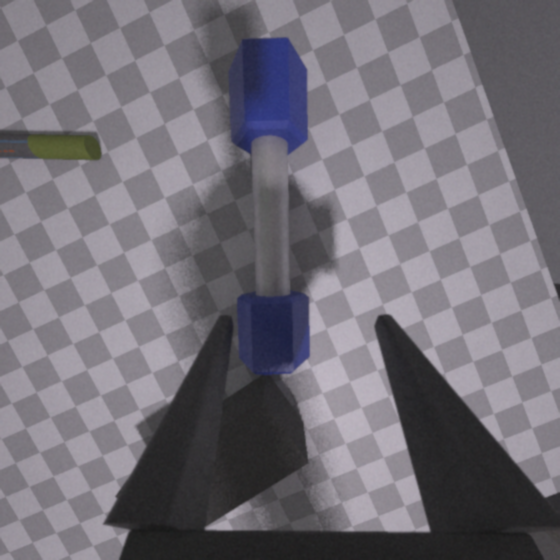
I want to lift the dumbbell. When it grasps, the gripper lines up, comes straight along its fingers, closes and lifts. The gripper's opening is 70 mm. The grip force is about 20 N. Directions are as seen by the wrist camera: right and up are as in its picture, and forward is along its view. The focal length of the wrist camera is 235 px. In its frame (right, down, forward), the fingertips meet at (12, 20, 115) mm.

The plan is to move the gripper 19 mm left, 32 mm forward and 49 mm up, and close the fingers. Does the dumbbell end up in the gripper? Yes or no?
No

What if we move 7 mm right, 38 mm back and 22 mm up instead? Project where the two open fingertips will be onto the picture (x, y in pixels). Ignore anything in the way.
(230, 275) and (445, 274)

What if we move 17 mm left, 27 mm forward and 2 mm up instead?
(213, 310) and (329, 309)

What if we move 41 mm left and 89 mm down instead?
(148, 502) and (291, 503)

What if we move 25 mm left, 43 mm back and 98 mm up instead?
(122, 27) and (350, 22)

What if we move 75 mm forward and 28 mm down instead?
(251, 339) and (337, 339)

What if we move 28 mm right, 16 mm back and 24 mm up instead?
(292, 271) and (459, 270)

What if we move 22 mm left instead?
(188, 321) and (331, 320)
